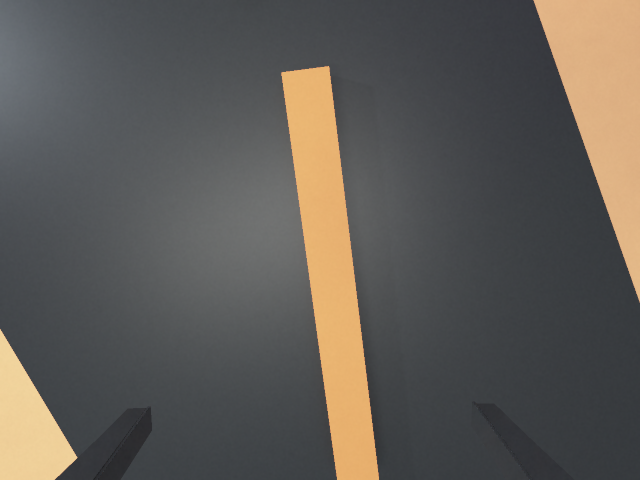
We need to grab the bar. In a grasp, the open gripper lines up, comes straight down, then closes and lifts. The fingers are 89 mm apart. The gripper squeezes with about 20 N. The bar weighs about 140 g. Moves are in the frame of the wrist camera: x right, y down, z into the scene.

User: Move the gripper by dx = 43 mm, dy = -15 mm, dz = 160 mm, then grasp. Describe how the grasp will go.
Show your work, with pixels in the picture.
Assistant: Open fingertips: (315, 290) and (448, 289)
Their height above the table: 13 mm
Way in: a finger hits the bar at (314, 298).
Answer: A finger hits the bar on the way in.

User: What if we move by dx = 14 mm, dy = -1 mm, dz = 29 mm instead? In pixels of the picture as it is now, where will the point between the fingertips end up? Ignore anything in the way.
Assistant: (354, 378)

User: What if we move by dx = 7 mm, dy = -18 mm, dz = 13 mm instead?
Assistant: (337, 339)

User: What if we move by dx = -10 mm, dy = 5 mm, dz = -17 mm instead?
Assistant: (271, 466)
